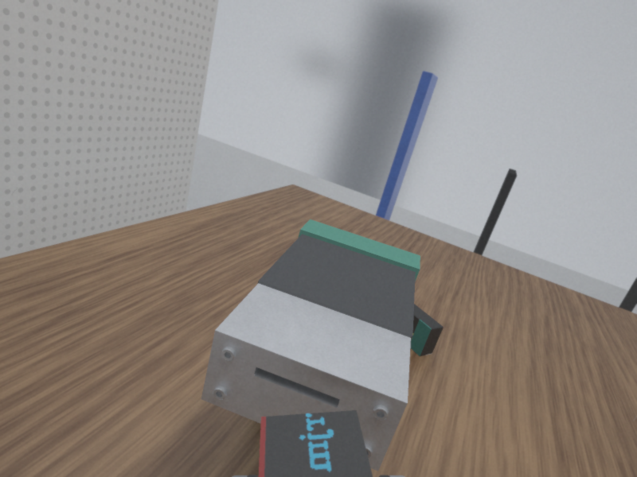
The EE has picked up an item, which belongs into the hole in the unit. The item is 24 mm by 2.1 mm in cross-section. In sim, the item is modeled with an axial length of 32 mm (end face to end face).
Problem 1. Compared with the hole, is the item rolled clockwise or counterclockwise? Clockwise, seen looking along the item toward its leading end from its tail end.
Counterclockwise
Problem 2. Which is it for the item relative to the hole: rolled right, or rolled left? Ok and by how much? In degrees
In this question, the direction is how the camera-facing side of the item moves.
Left, 14.9 degrees
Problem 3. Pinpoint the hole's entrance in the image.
(296, 387)
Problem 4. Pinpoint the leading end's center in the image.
(309, 416)
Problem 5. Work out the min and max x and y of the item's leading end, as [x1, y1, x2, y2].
[261, 409, 356, 422]
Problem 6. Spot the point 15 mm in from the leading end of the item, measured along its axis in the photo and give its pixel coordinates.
(314, 466)
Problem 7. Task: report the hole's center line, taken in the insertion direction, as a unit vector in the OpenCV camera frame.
[0.23, -0.29, 0.93]
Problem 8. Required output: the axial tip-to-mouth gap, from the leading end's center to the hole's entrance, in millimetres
10.0 mm
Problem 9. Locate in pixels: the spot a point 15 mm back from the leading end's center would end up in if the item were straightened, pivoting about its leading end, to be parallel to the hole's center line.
(292, 463)
